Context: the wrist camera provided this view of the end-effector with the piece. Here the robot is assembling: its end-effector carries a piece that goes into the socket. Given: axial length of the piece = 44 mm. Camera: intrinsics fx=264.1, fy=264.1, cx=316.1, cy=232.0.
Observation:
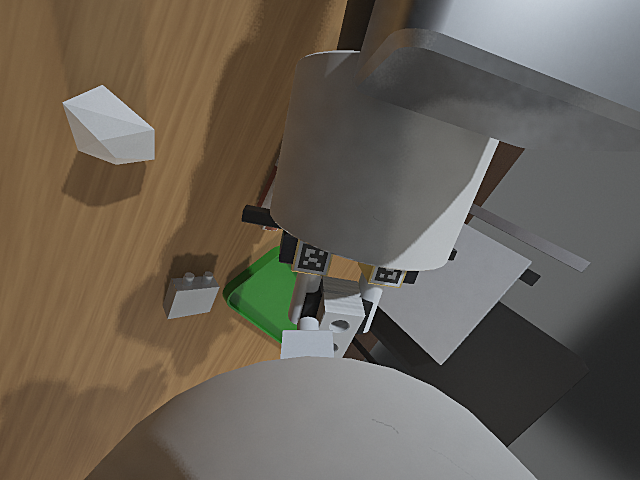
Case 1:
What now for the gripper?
Swing the piece's rear end 3° closer to the camera, pivoting on its leading end. Roll it 13° clockwise, as seen from its rear end. Move the piece 11.7 mm right and 14.6 mm farther from the camera. Then guide it straight in.
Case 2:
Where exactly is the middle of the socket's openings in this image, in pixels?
[333, 337]
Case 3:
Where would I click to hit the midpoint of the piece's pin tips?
[308, 334]
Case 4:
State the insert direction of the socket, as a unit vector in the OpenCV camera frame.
[-0.04, -0.57, 0.82]
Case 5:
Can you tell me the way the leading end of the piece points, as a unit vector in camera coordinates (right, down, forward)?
[-0.02, -0.62, 0.78]
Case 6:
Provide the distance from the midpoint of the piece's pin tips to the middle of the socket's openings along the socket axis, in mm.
6.8 mm
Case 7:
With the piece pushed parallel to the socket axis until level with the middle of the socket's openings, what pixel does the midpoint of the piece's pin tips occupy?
[307, 320]
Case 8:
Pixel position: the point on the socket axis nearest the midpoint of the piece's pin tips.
[335, 351]
